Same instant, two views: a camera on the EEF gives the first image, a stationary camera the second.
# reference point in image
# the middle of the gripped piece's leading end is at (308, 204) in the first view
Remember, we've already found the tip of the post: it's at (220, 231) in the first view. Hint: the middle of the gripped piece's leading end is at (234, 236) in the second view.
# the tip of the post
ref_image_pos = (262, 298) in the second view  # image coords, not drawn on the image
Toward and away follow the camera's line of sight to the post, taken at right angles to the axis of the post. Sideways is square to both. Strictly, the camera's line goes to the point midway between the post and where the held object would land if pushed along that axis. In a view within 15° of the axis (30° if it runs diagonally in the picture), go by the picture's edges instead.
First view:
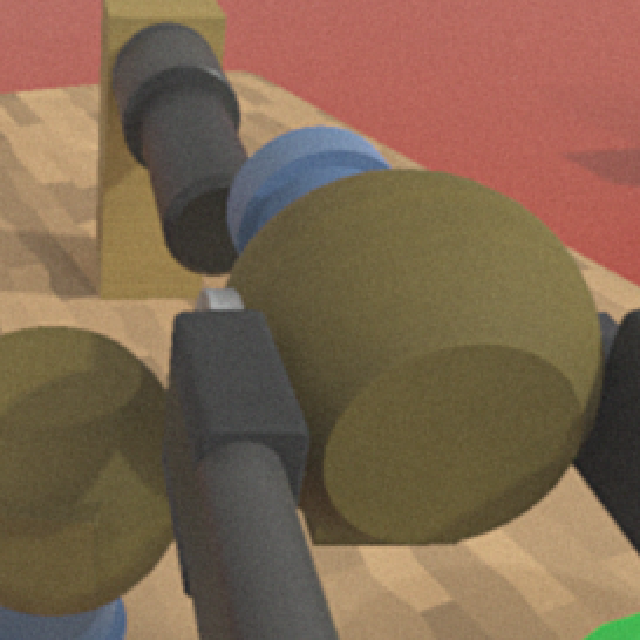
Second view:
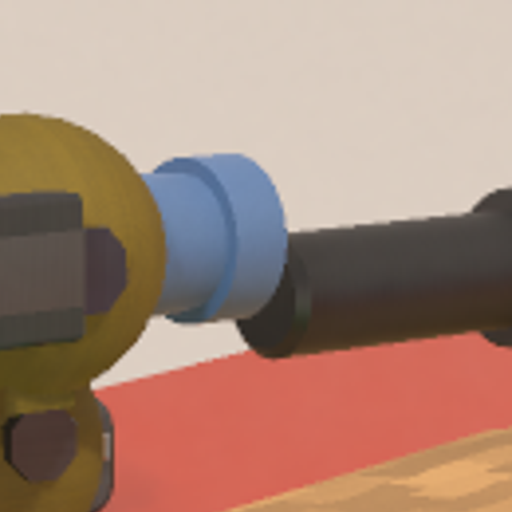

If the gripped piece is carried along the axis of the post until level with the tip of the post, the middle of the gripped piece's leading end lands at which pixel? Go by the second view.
(305, 228)

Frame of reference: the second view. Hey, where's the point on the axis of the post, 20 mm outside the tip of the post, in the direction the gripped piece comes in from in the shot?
(176, 308)

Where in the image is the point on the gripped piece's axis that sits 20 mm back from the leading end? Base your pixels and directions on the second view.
(144, 246)

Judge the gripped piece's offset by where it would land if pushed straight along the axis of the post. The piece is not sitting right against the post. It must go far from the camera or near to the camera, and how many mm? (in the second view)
Far from the camera, by 13 mm.

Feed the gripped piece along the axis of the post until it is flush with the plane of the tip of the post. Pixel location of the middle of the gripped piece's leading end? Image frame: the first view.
(287, 168)

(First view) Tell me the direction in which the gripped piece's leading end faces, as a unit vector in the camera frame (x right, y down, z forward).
[-0.02, -0.54, 0.84]

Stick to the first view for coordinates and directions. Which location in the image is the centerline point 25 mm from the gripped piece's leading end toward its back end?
(348, 273)

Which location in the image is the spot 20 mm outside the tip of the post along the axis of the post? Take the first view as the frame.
(238, 280)

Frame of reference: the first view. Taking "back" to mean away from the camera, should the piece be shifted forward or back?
back
